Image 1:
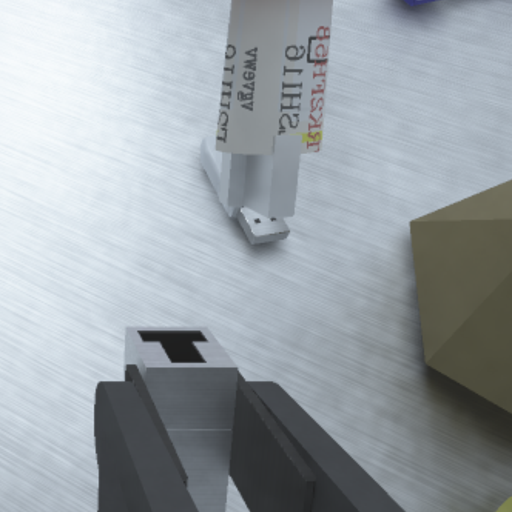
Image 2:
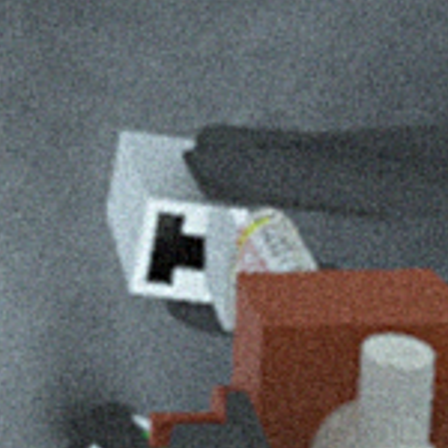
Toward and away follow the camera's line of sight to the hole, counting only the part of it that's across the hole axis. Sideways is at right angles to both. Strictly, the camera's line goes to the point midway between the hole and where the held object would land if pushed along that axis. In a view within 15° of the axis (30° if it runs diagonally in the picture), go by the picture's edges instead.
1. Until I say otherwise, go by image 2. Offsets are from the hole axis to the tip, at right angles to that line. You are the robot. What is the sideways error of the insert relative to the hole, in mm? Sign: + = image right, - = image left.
+7.0 mm
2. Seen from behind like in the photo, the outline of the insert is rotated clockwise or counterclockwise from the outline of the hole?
counterclockwise
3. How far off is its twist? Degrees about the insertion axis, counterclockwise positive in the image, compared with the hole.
+9
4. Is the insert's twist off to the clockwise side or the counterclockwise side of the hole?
counterclockwise
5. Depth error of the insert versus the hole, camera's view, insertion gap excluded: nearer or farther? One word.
nearer
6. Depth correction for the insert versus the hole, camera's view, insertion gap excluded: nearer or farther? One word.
farther
